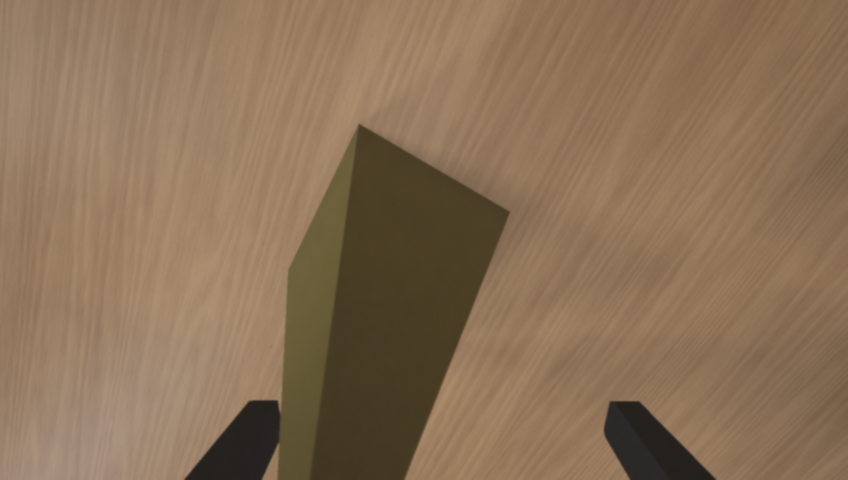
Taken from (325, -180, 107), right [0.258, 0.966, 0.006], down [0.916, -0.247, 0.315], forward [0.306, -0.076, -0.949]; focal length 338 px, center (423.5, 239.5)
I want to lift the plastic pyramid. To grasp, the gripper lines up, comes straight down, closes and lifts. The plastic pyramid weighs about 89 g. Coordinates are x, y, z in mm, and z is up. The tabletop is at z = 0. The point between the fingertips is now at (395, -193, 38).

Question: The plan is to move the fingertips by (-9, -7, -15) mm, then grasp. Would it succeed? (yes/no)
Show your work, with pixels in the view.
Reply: Open fingertips: (268, 355) and (554, 356)
Their height above the table: 23 mm
Way in: clear.
The fingers overlap it by 17 mm from their tips.
They meet a corner or a slope.
That's too steep for friction to hold.
Answer: no
